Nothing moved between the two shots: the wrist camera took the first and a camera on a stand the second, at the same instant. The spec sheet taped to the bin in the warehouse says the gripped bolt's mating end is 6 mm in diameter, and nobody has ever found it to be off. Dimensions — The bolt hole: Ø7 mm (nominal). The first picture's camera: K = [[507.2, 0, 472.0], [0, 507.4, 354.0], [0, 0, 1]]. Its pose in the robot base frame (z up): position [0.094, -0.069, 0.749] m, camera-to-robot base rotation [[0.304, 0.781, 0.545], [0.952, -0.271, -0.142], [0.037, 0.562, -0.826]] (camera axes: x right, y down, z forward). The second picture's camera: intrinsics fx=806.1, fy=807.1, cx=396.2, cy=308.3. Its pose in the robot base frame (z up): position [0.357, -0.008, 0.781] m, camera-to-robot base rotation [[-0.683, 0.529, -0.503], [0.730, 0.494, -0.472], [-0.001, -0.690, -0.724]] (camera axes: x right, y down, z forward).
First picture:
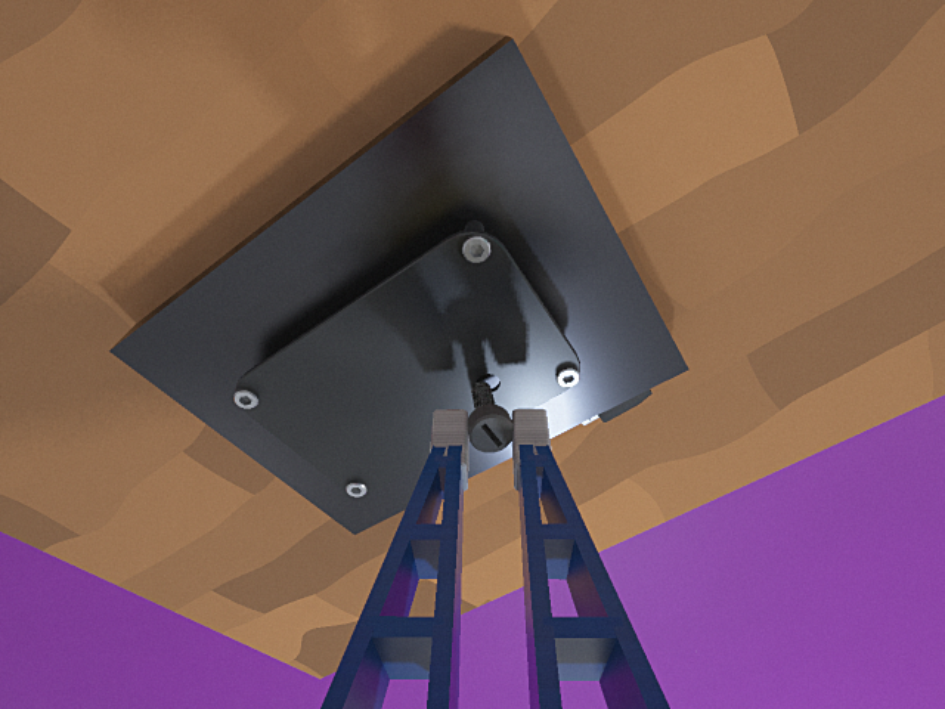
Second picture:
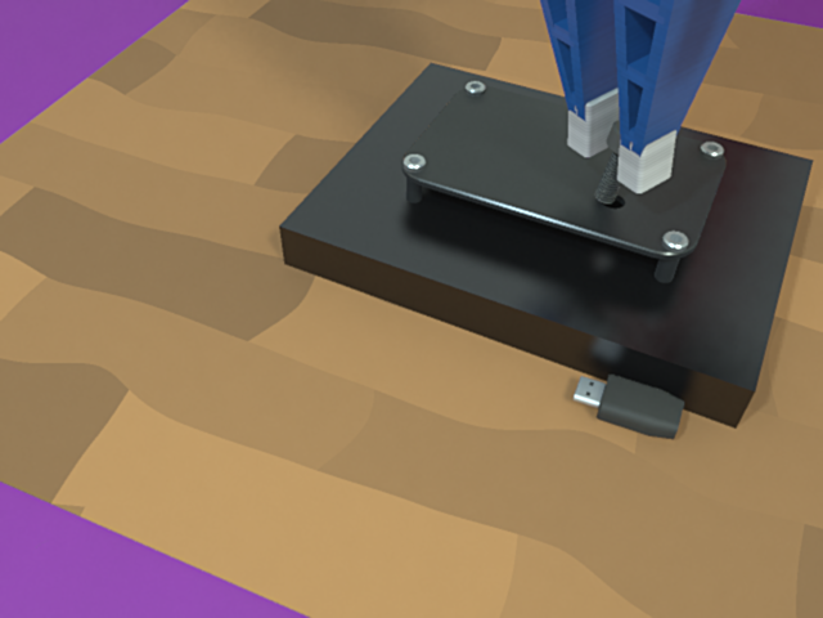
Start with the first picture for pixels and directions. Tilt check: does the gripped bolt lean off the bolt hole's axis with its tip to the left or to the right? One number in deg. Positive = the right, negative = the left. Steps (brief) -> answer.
Tip at (481, 390)
20 mm back along its center line: (490, 428)
If it were straight, that would be at (485, 438)
The difference has a component of 6.0 px to the right
At about 3.94 px/mm, that's 6.0 / 3.94 = 1.5 mm
Its back end leans asin(1.5 / 20) = 4° that way, so its tip points to the left
Answer: -4
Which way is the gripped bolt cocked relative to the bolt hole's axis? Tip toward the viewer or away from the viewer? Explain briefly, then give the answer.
If it were straight, the gripped bolt would be seen about 38° from end-on
It's seen about 30° from end-on
Its back end leans 38 - 30 = 8° toward the viewer, so its tip points away from the viewer
Answer: Away
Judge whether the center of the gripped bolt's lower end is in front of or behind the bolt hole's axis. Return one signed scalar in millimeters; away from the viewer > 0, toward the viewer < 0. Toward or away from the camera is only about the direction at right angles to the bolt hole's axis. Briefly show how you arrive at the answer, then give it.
The first picture: tip at (481, 390), bolt hole at (488, 383)
The second picture: tip at (604, 197), bolt hole at (613, 201)
Let g be the gap along the axis, d the offset away from the first picture's camera, and s the offset to the right in the first picture
s ≈ -2.2 mm
In the first picture it looks 1.6 mm out along the axis: 0.61 g + 0.79 d + 0.01 s = 1.6
In the second picture it looks 0.5 mm out along the axis: 0.8 g - 0.48 d - 0.36 s = 0.5
Solving: g = 0.6 mm, d = 1.6 mm
Answer: 1.6
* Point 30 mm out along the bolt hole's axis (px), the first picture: (496, 460)
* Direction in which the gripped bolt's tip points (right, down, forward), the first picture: [-0.10, -0.42, 0.90]
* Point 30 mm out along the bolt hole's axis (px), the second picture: (635, 110)
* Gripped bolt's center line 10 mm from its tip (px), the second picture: (616, 169)
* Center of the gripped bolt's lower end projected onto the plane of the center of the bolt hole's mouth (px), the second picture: (603, 199)
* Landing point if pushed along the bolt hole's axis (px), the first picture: (481, 388)
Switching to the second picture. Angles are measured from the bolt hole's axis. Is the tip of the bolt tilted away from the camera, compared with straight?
No
